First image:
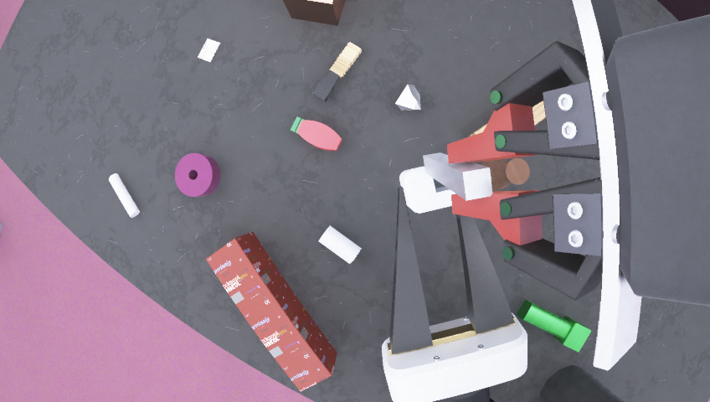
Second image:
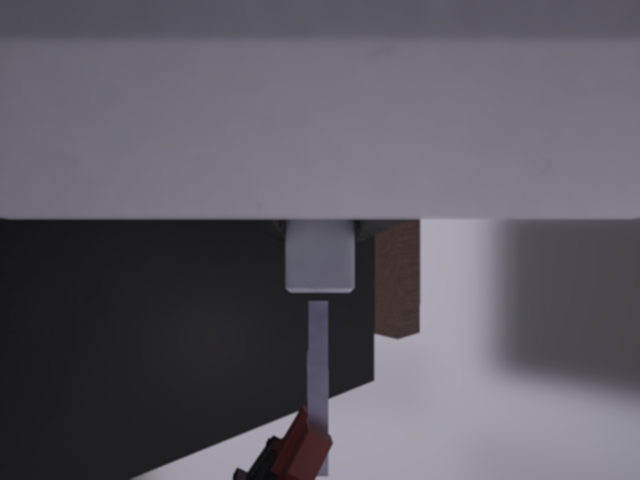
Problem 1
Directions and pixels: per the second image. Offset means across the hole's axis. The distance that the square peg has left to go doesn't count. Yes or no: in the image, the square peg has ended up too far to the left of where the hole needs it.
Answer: No
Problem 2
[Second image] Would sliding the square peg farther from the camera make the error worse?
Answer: Yes
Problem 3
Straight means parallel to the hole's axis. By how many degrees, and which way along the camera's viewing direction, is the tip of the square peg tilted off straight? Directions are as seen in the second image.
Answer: 6.9° away from the camera
